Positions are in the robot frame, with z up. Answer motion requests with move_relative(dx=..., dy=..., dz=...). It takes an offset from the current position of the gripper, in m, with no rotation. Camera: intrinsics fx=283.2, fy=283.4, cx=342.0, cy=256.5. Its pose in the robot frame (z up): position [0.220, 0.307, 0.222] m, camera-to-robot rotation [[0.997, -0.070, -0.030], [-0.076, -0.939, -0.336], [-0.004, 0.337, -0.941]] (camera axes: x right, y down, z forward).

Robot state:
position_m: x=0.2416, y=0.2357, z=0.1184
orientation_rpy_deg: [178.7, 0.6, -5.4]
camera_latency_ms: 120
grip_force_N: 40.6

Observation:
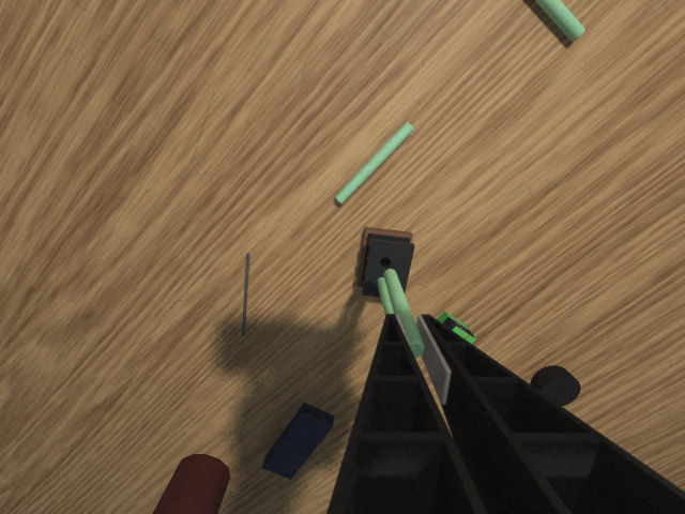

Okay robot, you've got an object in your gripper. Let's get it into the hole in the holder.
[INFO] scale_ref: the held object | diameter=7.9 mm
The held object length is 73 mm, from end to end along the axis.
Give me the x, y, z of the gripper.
x=0.2416, y=0.2357, z=0.1184
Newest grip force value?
40.6 N
